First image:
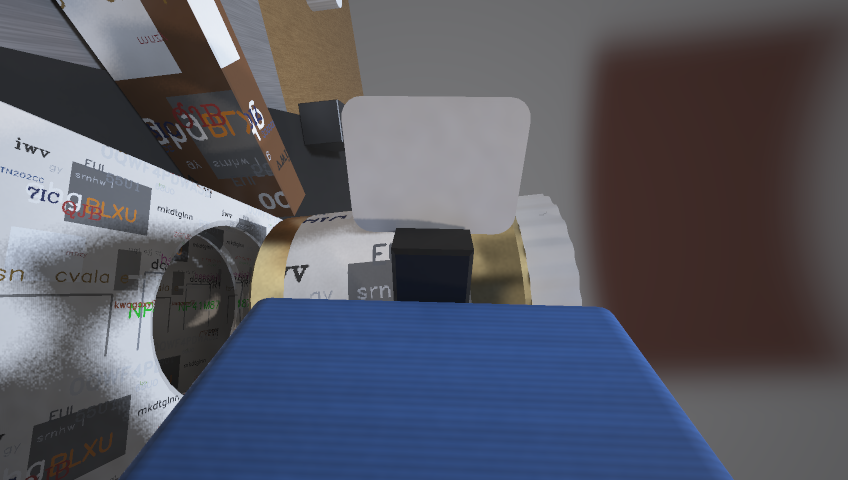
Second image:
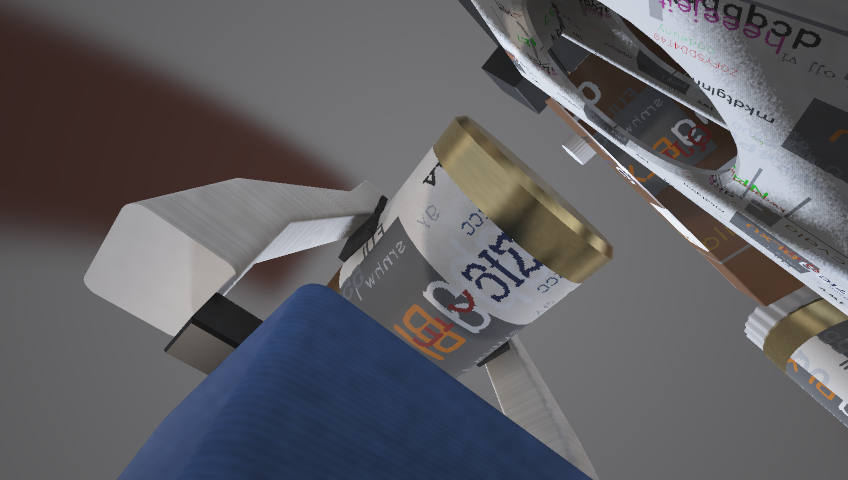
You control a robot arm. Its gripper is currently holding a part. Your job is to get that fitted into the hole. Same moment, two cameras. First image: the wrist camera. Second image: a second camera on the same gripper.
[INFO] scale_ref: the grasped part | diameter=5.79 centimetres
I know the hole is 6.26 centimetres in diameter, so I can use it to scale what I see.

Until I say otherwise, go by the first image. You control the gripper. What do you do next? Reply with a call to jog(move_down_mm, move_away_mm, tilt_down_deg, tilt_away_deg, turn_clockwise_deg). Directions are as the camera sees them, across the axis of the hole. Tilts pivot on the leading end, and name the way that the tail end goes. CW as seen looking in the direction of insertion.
jog(2.8, 2.4, 2, 1, 0)

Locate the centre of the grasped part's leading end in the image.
(298, 297)

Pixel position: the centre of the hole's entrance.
(235, 308)

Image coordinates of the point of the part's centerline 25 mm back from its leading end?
(364, 291)

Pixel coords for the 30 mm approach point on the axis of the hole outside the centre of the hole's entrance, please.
(312, 304)

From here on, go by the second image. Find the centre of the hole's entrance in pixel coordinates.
(607, 92)

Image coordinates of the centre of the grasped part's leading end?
(537, 178)

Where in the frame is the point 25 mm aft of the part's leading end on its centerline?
(478, 238)

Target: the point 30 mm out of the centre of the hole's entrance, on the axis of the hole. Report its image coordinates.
(517, 181)

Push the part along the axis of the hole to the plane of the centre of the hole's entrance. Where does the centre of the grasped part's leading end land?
(616, 102)

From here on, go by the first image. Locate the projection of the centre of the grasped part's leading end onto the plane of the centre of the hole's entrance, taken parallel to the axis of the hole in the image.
(231, 300)
